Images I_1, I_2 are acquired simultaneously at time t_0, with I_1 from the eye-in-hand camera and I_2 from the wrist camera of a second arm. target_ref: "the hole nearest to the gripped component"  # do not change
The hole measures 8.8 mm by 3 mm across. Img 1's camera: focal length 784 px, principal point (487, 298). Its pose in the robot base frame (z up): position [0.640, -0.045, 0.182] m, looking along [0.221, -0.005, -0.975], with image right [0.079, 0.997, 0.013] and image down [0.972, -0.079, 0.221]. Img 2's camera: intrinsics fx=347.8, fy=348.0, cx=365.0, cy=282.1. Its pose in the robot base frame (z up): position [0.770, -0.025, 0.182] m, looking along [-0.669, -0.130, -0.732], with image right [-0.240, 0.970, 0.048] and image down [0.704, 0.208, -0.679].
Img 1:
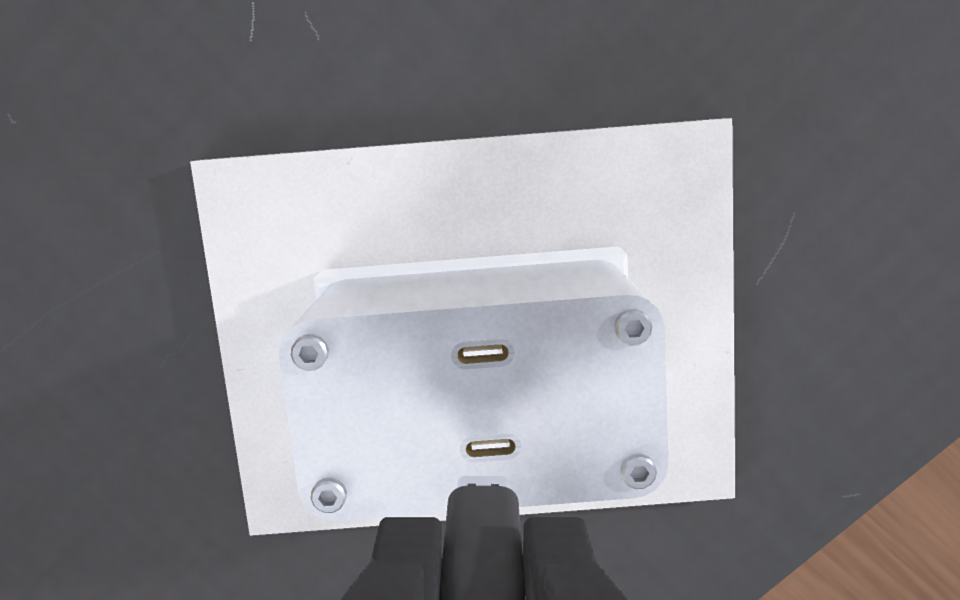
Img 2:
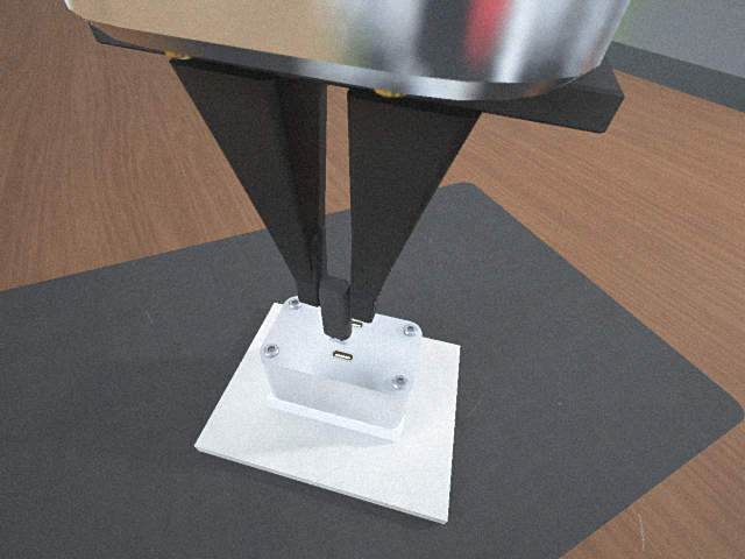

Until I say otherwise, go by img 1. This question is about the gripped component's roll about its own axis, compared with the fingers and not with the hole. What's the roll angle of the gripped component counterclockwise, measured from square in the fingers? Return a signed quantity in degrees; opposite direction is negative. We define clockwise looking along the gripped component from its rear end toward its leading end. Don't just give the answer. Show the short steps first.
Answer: Across its leading end, its midline runs from (457, 481) to (508, 482)
Square in the fingers, that would run from (457, 481) to (508, 482)
So it's rolled about 0°
Answer: 0

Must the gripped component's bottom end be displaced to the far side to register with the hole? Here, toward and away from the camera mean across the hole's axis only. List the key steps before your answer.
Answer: Img 1: leading end at (483, 482), hole at (490, 447)
Img 2: leading end at (338, 340), hole at (342, 355)
Let g be the gap along the axis, d the offset away from img 1's camera, and s the offset to the right in img 1
s ≈ -1.4 mm
In img 1 it looks 5.4 mm out along the axis: 0.4 g + 0.92 d + 0.01 s = 5.4
In img 2 it looks 5.7 mm out along the axis: 0.51 g - 0.81 d - 0.29 s = 5.7
Solving: g = 11.7 mm, d = 0.8 mm
Answer: No

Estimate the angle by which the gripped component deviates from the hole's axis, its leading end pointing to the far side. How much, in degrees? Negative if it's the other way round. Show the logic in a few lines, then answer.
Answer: If it were straight, the gripped component would be seen about 26° from end-on
It's seen about 29° from end-on
Its rear end leans 29 - 26 = 3° to the far side, so its leading end points to the near side
Answer: -3

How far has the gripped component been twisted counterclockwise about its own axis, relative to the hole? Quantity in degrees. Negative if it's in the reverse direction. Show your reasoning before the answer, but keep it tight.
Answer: Across its leading end, its midline runs from (457, 481) to (508, 482)
Matched to the hole, that would run from (458, 483) to (508, 480)
So it's rolled about 5° clockwise
Answer: -5

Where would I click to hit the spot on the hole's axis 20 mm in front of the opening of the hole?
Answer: (492, 501)

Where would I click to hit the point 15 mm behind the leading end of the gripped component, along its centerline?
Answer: (482, 533)

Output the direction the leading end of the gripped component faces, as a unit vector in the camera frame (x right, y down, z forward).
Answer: [0.00, -0.27, 0.96]

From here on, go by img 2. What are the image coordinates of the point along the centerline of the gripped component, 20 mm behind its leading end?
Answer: (336, 311)

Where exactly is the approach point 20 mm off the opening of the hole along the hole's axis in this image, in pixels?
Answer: (342, 327)

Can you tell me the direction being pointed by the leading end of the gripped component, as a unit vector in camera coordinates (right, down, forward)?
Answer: [-0.02, 0.65, 0.76]

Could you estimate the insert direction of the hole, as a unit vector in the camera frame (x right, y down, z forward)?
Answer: [-0.05, 0.68, 0.73]

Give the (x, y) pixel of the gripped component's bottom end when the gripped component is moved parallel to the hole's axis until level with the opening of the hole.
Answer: (338, 356)

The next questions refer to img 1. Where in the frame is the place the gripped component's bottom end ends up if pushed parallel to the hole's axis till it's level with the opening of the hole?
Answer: (482, 452)
